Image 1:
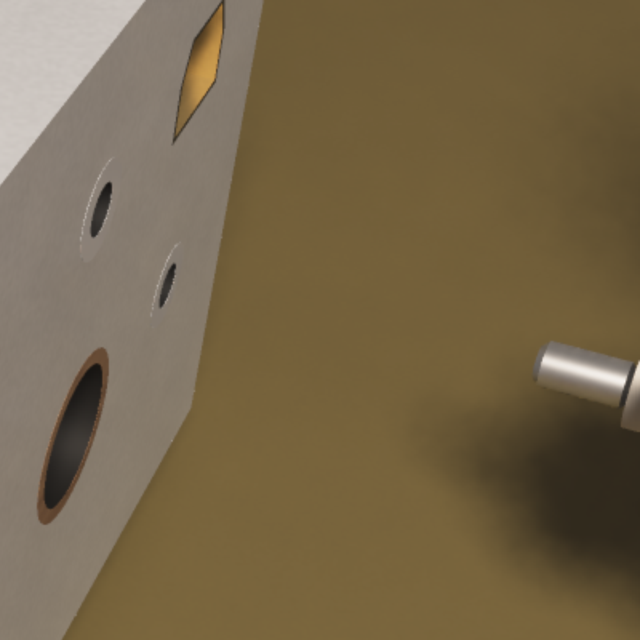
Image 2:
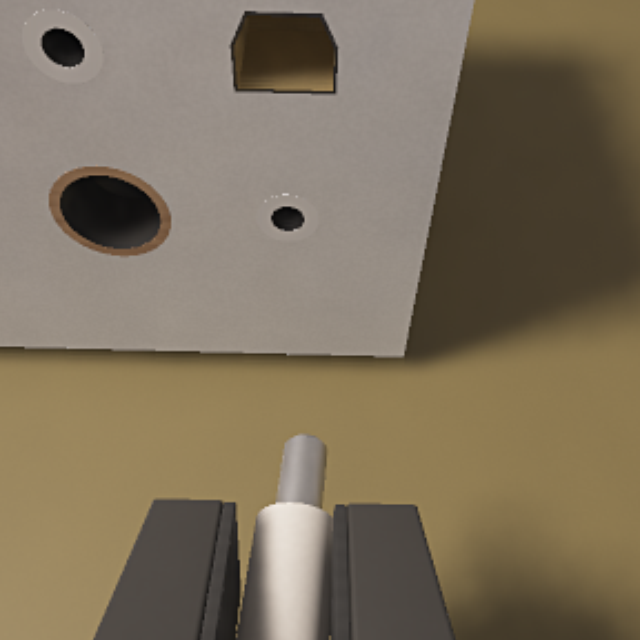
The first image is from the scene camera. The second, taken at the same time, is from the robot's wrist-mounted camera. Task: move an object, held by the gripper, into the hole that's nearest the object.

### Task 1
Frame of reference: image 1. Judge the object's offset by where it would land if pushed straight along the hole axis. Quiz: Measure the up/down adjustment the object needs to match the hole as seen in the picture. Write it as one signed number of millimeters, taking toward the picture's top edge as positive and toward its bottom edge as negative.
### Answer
-4.3 mm
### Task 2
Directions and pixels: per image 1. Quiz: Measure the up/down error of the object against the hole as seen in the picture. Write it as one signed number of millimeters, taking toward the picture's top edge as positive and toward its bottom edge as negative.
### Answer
+4.3 mm
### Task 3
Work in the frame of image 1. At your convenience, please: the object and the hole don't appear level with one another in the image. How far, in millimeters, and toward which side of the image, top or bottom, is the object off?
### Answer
Toward the top, 4.3 mm
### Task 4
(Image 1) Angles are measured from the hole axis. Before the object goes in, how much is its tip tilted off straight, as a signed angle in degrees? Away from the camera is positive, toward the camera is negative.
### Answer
+7°
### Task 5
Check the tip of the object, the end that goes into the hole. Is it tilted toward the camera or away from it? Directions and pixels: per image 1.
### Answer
Away from it
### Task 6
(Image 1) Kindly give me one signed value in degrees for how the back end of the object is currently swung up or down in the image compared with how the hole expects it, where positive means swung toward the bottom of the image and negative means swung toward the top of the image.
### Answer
-2°
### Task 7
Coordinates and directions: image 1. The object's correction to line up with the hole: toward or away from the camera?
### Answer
Toward
